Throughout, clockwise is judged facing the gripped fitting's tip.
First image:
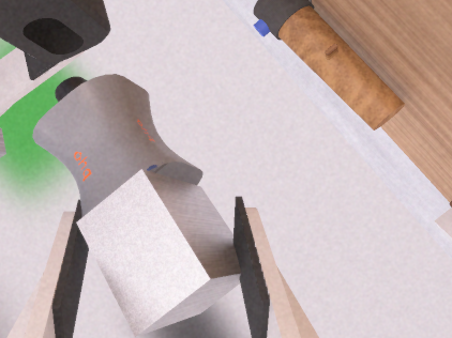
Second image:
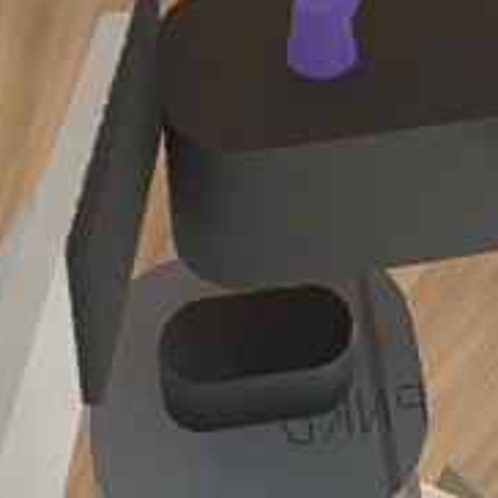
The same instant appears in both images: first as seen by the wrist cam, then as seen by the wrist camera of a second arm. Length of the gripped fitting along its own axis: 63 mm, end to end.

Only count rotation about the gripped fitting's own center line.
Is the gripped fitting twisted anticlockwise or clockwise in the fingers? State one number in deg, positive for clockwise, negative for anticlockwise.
28
